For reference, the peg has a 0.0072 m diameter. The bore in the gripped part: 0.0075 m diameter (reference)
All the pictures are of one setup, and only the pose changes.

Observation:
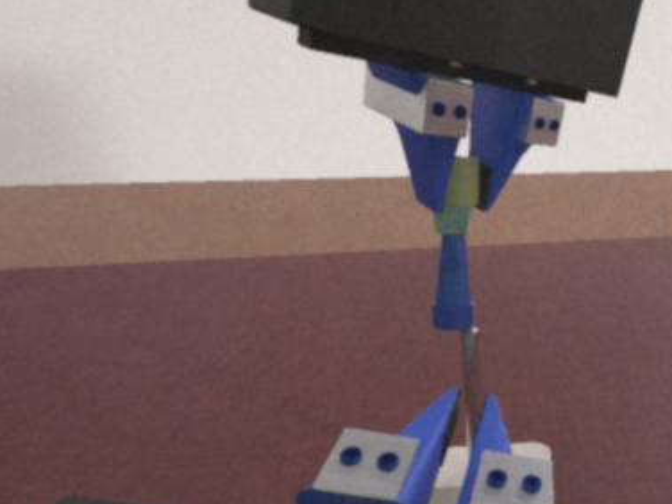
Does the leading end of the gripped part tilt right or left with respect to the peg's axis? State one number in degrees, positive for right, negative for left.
-4

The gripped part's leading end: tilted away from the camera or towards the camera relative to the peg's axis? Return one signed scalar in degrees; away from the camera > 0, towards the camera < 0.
2

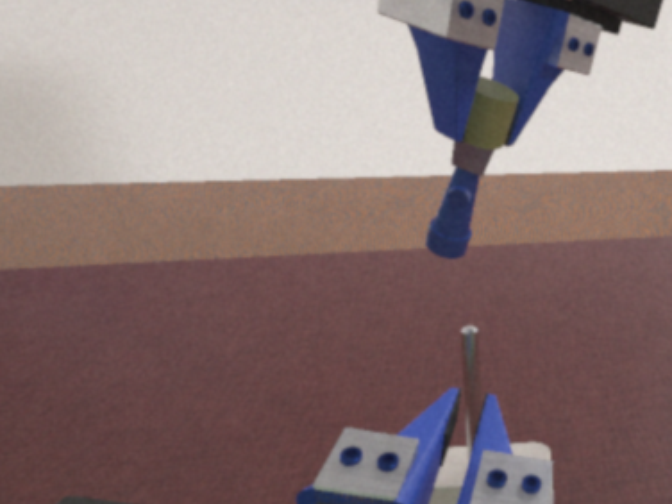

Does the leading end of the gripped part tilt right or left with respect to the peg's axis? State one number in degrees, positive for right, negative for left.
-16

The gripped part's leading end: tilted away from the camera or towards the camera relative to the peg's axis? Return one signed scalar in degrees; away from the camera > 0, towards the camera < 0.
31

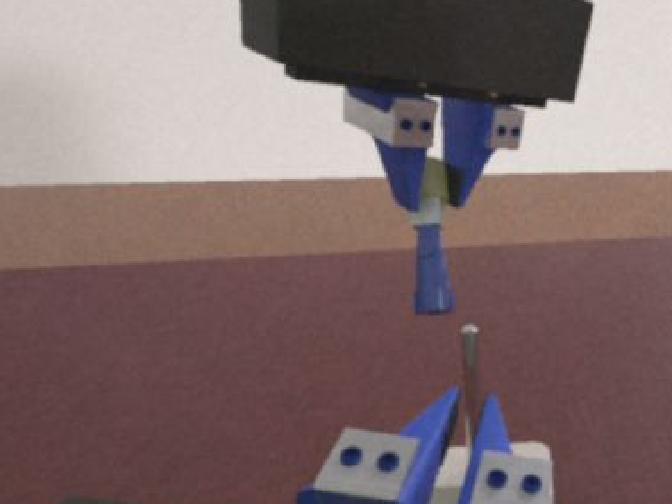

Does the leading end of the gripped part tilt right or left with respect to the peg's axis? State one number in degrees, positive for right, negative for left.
1

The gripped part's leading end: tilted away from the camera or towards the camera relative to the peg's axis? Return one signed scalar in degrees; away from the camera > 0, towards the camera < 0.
-19

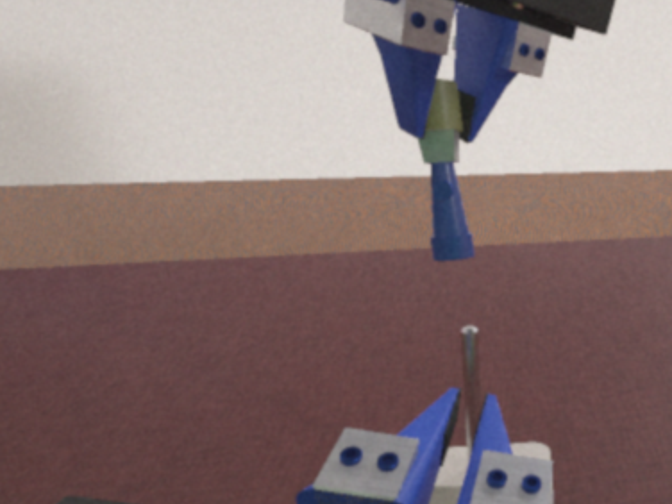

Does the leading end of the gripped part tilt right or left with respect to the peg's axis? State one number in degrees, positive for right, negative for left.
4

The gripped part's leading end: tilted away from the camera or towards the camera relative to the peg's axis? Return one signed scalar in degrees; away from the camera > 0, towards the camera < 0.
1

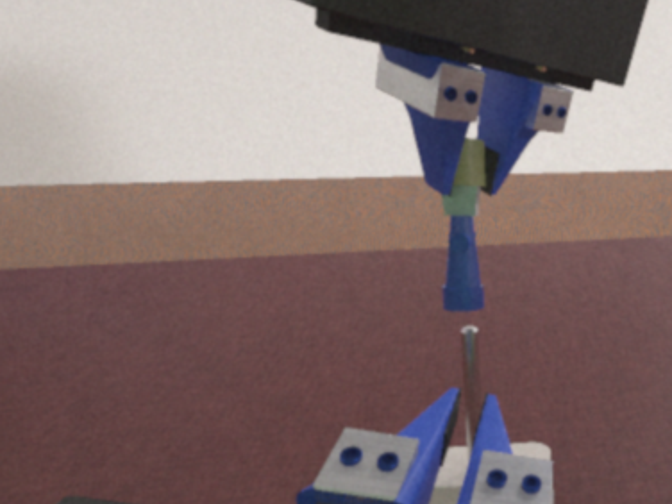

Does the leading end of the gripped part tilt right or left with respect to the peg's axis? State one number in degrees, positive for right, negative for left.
-2

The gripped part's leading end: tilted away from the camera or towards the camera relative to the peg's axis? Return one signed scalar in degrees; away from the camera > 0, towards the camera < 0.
-1

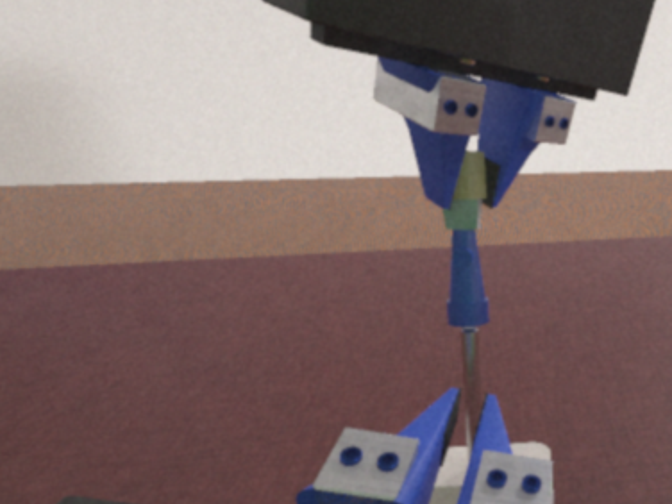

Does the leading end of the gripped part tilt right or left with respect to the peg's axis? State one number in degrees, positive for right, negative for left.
0

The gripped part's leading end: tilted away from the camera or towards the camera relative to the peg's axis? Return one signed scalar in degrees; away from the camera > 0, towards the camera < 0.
0
